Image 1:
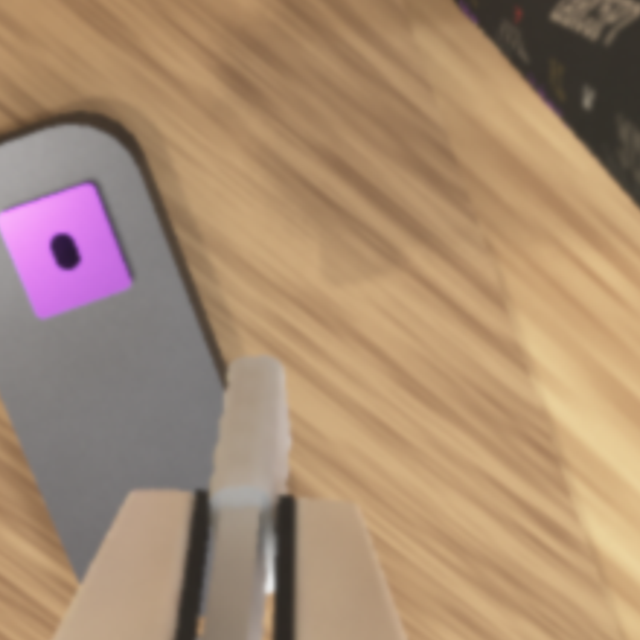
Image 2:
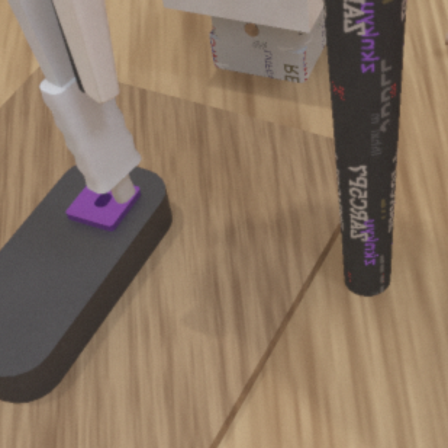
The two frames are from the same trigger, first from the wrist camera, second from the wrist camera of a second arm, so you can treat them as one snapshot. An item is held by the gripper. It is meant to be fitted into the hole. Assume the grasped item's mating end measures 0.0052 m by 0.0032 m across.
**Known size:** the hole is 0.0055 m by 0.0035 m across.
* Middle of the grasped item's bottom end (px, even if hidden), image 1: [262, 377]
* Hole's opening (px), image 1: [65, 251]
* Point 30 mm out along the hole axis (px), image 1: [29, 325]
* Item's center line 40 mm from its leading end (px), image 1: [239, 582]
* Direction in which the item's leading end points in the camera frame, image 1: [-0.01, -0.29, 0.96]
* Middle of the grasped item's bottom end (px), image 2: [125, 195]
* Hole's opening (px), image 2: [103, 200]
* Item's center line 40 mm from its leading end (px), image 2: [55, 45]
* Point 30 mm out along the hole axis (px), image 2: [74, 102]
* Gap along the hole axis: 24 mm
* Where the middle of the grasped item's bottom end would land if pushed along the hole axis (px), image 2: [145, 269]
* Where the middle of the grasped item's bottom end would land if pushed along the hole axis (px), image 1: [262, 314]
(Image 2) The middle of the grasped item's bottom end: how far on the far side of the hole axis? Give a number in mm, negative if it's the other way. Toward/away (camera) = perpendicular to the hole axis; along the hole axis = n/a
-27
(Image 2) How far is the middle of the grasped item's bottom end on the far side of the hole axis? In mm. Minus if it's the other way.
-27
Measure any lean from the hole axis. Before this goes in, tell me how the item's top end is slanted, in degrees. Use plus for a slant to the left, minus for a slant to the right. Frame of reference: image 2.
+8°
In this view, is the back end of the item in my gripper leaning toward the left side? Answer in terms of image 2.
Yes
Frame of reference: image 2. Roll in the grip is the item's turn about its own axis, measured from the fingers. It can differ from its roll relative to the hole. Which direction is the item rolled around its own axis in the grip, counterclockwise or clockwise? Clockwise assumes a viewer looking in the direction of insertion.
Counterclockwise
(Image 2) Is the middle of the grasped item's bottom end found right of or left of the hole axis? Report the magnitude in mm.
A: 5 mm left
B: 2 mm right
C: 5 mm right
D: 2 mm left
C
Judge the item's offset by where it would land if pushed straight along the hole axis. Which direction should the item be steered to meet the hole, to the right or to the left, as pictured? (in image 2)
It should be steered to the left.
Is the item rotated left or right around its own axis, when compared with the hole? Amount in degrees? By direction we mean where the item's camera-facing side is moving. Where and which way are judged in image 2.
Left, 15°
